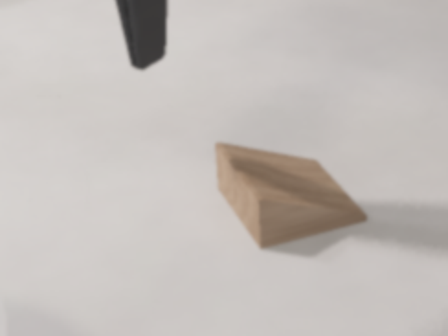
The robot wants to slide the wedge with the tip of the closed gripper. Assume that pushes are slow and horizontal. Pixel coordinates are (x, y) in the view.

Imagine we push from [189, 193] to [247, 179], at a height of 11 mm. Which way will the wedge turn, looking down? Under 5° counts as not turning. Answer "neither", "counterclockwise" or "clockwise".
clockwise
